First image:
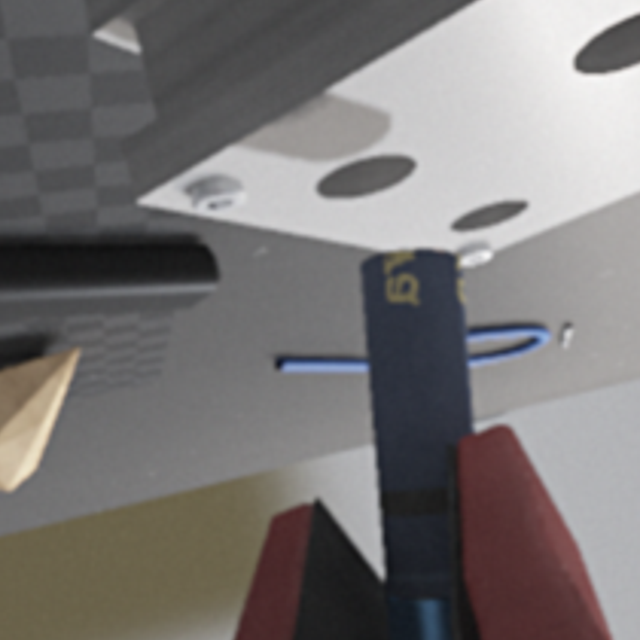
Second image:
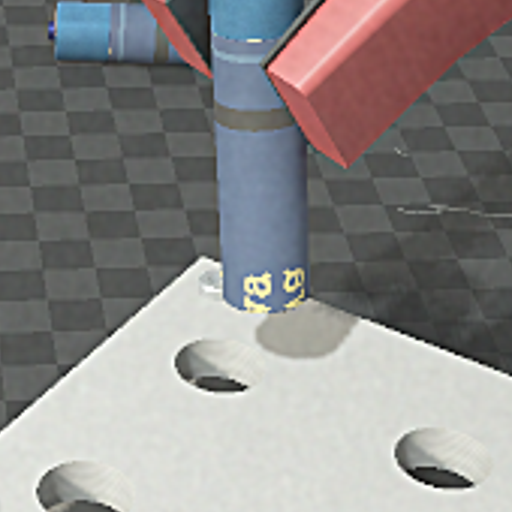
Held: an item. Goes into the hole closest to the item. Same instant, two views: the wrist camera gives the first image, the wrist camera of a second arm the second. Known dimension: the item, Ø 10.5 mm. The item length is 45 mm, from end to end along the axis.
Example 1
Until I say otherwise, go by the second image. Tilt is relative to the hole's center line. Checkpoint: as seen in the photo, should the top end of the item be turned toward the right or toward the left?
right
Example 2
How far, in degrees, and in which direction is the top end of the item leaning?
8° to the left
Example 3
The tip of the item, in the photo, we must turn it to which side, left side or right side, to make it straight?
left
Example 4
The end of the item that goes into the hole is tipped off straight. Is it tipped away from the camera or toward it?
toward
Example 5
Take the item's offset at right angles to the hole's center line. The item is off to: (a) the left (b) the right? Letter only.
b
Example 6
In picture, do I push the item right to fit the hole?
No
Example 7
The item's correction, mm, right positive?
-5 mm
